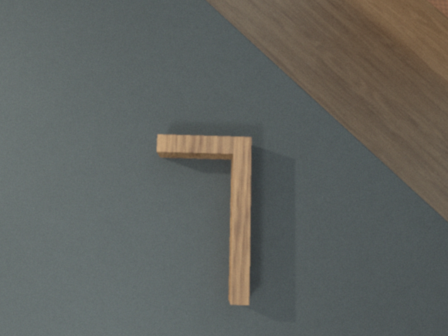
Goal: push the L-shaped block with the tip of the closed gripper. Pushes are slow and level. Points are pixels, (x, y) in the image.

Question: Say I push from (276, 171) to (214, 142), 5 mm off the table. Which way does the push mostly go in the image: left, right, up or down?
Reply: left

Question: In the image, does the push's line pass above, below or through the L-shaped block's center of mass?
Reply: Above it

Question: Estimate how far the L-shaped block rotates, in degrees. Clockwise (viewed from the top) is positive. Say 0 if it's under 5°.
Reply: -21
